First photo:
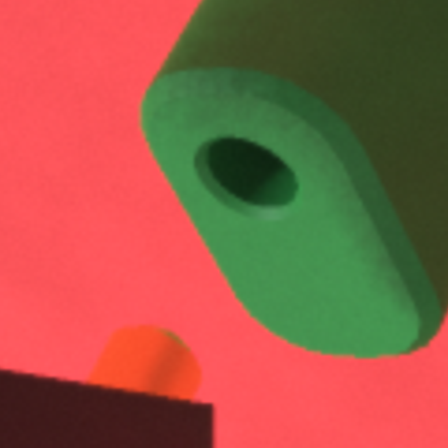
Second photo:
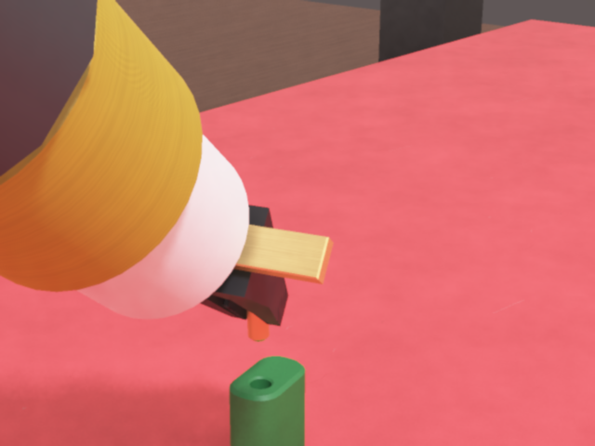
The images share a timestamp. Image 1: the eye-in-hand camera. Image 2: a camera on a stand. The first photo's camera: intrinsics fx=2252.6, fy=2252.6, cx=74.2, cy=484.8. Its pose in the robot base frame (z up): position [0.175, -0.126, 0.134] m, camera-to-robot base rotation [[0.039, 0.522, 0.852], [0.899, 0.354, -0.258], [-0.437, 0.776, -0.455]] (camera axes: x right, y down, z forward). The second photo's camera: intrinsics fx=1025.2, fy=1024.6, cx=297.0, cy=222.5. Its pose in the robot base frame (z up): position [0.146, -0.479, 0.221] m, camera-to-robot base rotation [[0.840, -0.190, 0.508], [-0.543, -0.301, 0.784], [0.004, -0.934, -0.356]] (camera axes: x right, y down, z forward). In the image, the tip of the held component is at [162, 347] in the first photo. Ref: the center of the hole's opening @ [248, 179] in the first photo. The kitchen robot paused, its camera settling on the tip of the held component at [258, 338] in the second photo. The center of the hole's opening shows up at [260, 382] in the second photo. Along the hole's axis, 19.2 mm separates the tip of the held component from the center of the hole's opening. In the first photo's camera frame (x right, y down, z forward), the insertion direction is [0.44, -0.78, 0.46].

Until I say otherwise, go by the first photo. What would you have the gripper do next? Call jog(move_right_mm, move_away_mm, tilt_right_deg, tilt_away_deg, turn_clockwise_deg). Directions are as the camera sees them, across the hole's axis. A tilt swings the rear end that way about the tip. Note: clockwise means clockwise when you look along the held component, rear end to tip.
jog(-0.6, 0.4, -1, 2, 0)

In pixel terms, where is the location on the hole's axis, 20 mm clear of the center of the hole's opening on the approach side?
[150, 352]

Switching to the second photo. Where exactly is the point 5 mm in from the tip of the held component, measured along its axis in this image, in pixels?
[258, 326]

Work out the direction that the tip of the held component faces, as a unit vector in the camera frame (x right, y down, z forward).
[0.03, 0.94, 0.34]

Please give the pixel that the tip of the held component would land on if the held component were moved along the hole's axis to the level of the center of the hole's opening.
[259, 382]

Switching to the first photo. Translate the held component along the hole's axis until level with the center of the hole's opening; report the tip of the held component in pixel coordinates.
[255, 180]

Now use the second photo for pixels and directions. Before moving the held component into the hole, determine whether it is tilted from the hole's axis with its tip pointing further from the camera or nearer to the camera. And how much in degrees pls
nearer, 1°
